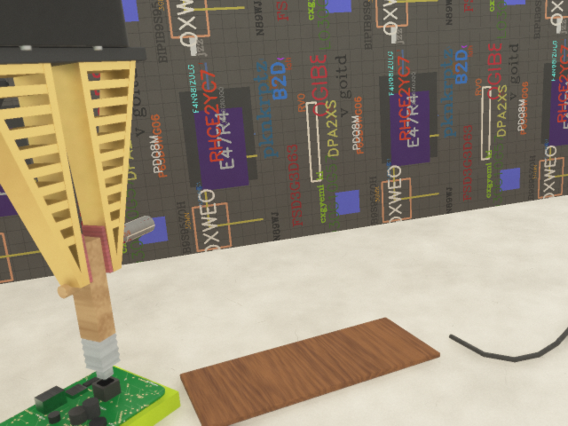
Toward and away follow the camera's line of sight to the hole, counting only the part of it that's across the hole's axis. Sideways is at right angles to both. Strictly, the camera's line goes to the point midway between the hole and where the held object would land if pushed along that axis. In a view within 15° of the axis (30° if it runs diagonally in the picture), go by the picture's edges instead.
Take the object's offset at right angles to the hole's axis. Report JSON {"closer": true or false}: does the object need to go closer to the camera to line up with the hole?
{"closer": false}
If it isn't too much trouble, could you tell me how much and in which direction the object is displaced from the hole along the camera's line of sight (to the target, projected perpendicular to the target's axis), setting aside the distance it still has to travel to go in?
2.0 mm toward the camera
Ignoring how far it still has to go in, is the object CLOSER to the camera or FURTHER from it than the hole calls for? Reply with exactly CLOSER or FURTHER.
CLOSER
